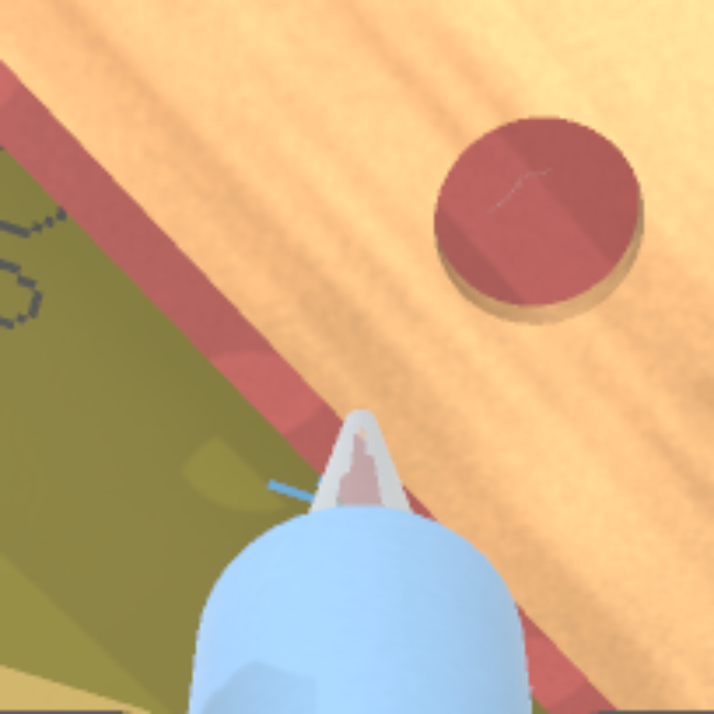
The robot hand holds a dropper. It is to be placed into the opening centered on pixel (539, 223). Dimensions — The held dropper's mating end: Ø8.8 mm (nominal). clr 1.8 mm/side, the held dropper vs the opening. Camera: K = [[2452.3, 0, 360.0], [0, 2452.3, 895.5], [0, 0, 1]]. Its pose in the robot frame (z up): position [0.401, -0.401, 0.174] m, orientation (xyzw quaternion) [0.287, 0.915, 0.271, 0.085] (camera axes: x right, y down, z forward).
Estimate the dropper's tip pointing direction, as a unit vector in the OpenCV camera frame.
[0.00, -0.54, 0.84]
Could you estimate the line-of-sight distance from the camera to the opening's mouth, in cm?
15.1 cm
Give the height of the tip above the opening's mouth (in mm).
18.5
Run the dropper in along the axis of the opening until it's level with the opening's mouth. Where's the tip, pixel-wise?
[360, 307]
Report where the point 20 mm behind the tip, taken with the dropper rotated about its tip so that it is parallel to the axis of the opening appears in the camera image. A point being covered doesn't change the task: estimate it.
[360, 587]
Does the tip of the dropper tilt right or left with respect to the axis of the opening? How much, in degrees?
0.0 degrees
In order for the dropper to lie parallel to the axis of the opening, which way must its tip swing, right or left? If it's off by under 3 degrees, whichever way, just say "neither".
neither
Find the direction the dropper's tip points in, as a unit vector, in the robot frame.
[0.00, 0.00, -1.00]
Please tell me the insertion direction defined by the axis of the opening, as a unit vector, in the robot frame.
[0.00, 0.00, -1.00]
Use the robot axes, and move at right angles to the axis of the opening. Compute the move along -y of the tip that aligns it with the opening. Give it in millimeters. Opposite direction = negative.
-1.9
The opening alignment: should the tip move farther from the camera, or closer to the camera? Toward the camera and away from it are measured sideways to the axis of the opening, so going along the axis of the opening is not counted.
closer
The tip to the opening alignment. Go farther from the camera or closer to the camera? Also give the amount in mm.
3.9 mm closer
